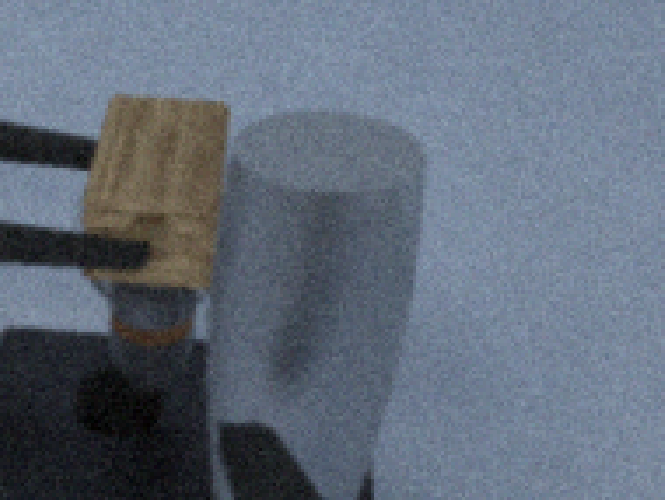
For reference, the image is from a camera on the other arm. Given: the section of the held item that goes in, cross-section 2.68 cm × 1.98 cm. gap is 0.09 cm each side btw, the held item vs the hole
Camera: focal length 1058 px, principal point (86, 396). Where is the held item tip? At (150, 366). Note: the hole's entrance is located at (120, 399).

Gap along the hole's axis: 11.4 mm
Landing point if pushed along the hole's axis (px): (149, 402)
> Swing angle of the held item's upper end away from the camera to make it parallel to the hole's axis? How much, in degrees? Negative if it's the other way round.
+6
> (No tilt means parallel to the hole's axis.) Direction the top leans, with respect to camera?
Toward the camera.
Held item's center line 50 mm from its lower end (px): (158, 196)
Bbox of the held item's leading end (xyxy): [124, 344, 176, 389]
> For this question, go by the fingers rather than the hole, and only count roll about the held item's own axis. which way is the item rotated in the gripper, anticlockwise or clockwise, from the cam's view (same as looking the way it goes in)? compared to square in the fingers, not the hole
anticlockwise
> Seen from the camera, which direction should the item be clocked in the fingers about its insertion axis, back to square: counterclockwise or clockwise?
clockwise
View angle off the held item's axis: 47°
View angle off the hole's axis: 52°
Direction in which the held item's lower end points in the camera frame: [0.01, 0.71, 0.70]
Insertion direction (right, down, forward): [0.02, 0.79, 0.62]
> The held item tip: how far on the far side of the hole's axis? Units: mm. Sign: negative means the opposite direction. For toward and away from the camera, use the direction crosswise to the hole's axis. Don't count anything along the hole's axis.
-1.2
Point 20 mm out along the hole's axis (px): (120, 334)
